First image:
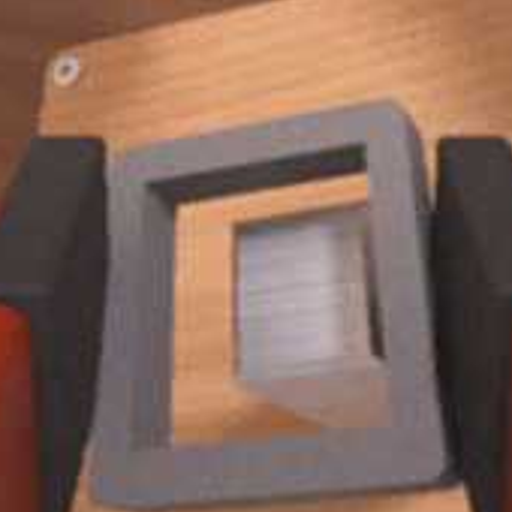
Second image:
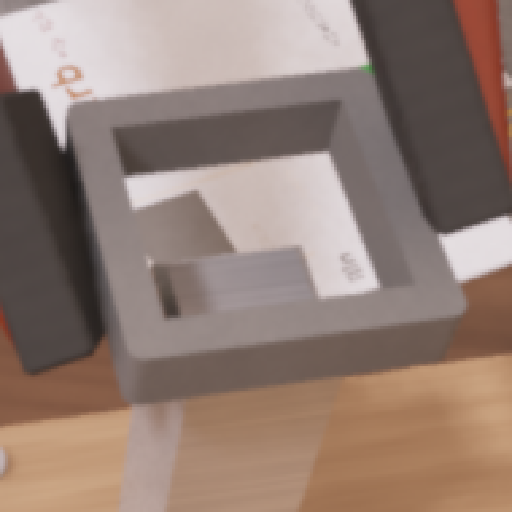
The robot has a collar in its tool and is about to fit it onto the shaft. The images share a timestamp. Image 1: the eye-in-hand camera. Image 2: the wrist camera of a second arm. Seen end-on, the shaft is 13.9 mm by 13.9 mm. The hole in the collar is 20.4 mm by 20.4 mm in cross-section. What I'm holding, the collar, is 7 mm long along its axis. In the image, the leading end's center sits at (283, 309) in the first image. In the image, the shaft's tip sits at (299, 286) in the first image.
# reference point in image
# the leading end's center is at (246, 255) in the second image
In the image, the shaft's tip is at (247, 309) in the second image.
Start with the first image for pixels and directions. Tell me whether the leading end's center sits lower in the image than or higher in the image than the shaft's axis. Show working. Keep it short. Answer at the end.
Leading end at (283, 309), shaft at (299, 286)
Gap along the axis ≈ 4.0 mm
Pushed straight on, it lands at (300, 320)
Its miss has a component of 34.3 px down in the image
Scale that way ≈ 12.21 px/mm
Offset = 34.3 / 12.21 = 2.8 mm
Final answer: lower
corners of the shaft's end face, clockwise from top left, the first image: (237, 228), (358, 208), (370, 351), (239, 368)
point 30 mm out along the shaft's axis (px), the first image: (140, 173)
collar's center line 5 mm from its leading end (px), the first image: (261, 295)
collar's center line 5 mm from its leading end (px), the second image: (254, 217)
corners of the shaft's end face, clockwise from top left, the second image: (166, 264), (295, 247), (332, 354), (197, 374)
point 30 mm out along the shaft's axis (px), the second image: (305, 56)
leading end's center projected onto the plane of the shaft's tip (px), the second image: (240, 283)
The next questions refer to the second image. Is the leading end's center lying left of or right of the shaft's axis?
left
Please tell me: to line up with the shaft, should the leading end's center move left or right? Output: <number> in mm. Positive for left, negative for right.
-1.1
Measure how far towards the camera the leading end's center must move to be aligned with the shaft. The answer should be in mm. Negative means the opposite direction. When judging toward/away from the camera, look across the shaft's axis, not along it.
2.6
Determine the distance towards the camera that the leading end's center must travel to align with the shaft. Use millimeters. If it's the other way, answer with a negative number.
2.6
